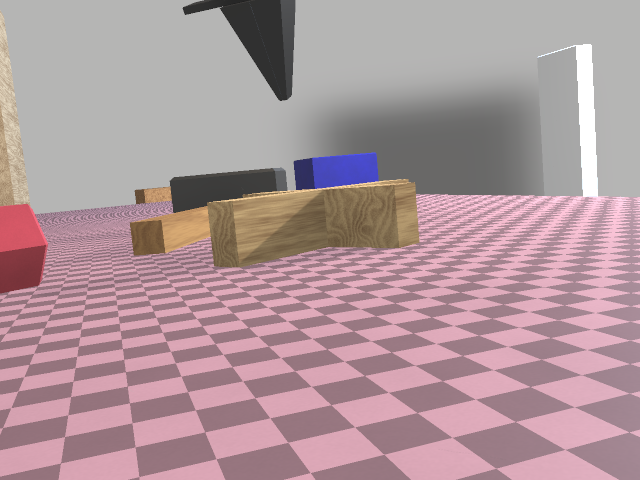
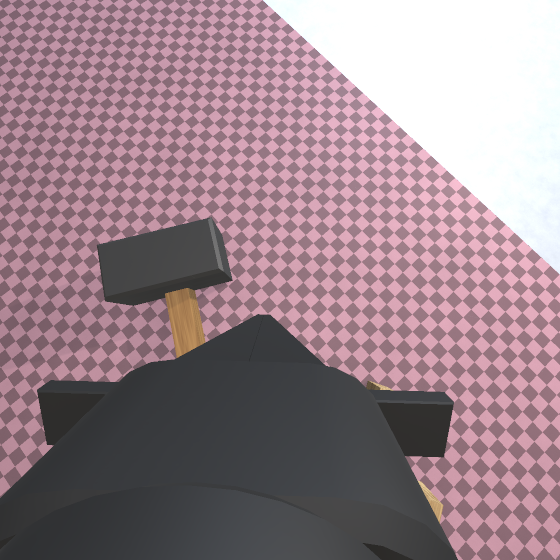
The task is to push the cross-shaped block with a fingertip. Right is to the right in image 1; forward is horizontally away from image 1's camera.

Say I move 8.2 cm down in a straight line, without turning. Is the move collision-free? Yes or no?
Yes
